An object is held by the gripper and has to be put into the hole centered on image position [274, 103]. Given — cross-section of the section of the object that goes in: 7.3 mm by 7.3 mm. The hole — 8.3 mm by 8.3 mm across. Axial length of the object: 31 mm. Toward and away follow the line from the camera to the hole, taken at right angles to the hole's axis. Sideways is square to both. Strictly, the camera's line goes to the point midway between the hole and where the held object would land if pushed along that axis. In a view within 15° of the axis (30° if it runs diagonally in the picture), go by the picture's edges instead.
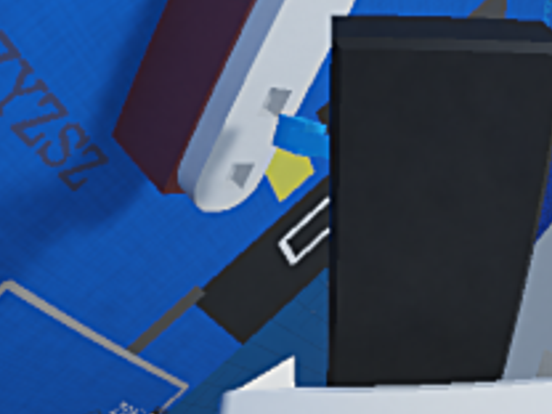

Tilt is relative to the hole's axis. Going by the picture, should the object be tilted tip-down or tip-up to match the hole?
tip-up
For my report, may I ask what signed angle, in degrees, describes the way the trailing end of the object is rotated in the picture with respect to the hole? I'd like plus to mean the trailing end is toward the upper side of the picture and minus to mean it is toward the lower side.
+15°
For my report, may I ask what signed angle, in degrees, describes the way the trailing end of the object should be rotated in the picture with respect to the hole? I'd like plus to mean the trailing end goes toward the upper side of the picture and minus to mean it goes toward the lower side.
-15°
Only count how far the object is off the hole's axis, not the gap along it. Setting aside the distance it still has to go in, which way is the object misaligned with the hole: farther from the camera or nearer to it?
Nearer
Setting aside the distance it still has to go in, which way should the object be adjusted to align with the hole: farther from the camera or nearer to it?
Farther
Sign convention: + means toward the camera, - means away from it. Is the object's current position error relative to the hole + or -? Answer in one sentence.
The error is +.
